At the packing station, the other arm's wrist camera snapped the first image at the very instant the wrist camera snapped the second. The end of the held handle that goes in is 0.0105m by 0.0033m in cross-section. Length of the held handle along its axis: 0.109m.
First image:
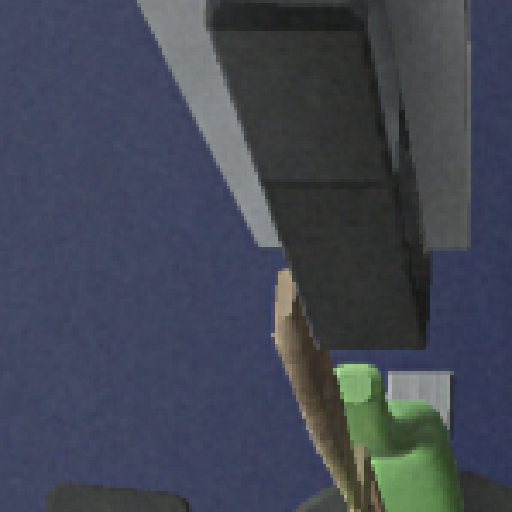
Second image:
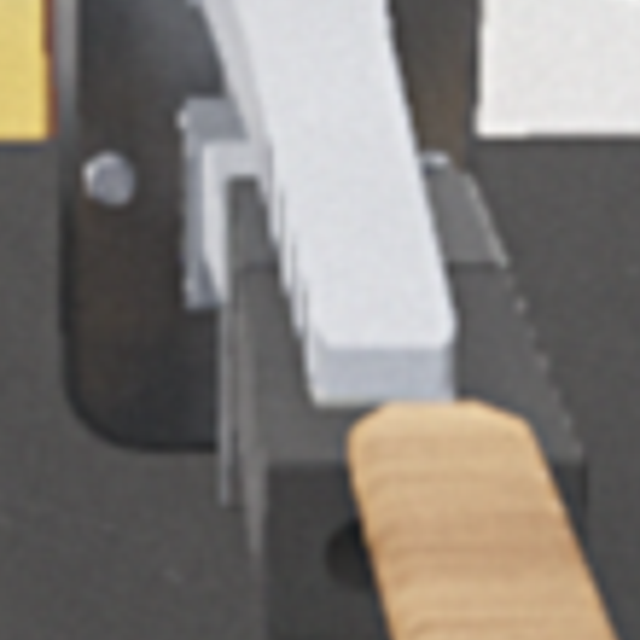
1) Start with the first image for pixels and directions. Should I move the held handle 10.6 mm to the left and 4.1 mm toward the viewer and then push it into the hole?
Not yet. That move goes the wrong way. Move the held handle 10.6 mm to the right and 4.1 mm toward the viewer. Then slide it straight in.
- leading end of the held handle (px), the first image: (285, 293)
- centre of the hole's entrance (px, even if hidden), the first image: (376, 273)
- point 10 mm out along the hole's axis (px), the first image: (385, 311)
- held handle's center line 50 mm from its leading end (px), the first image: (339, 449)
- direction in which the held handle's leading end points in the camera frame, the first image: [0.01, -0.43, -0.90]
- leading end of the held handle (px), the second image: (431, 419)
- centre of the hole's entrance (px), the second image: (424, 555)
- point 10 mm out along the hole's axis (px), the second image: (442, 625)
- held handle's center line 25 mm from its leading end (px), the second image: (491, 601)
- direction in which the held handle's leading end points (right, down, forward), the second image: [-0.04, -0.33, 0.94]
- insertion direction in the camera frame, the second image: [-0.03, -0.33, 0.94]
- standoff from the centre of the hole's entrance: 6.4 mm
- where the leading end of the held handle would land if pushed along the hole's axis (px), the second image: (420, 380)
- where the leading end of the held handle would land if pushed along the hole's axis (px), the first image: (276, 268)
